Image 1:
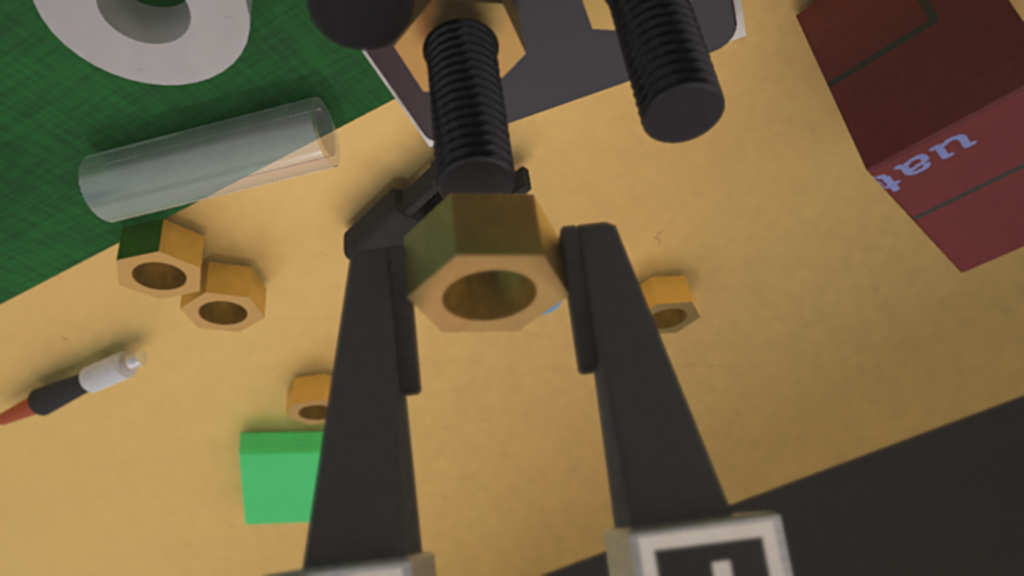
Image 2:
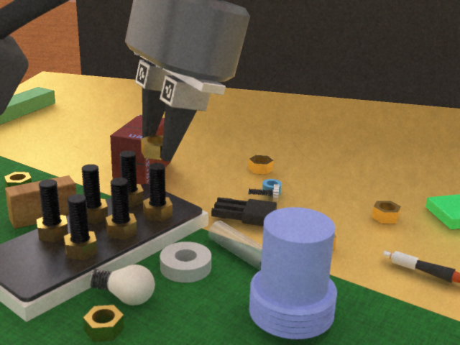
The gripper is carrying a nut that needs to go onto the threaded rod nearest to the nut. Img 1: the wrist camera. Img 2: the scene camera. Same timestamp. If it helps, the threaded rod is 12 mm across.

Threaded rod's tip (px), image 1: (476, 185)
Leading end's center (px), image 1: (482, 235)
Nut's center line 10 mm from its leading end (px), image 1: (489, 295)
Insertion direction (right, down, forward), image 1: [-0.11, -0.84, 0.52]
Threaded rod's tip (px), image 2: (156, 165)
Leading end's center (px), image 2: (156, 153)
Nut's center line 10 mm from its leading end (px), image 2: (156, 140)
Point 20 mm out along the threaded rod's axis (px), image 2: (156, 139)
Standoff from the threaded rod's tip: 9.2 mm
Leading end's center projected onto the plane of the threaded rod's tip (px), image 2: (156, 165)
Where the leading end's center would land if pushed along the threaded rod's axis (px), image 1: (476, 185)
